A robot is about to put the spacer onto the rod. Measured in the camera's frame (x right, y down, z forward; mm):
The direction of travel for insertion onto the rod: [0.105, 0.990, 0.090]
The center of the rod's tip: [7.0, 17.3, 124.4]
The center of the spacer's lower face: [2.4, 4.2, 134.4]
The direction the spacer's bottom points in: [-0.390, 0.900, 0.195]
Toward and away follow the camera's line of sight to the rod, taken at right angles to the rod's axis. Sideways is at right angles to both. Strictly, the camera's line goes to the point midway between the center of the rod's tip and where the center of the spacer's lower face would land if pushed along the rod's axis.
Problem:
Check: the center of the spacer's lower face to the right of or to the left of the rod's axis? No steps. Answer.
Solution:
left
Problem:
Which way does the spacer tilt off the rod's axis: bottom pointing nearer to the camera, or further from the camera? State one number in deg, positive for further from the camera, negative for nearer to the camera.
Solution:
7
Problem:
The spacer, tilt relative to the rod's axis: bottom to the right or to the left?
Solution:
left
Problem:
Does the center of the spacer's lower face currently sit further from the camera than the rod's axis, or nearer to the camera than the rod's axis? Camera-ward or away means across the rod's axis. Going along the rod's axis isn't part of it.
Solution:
further
